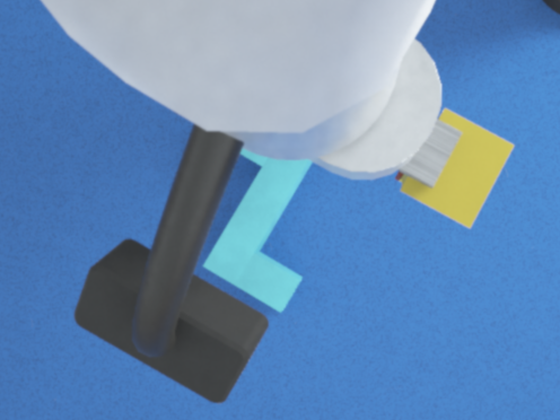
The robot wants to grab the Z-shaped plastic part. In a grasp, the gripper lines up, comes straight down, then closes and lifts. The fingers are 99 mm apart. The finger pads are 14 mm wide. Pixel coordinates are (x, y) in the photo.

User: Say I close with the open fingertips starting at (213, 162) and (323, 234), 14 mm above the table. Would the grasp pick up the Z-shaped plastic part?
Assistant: Yes
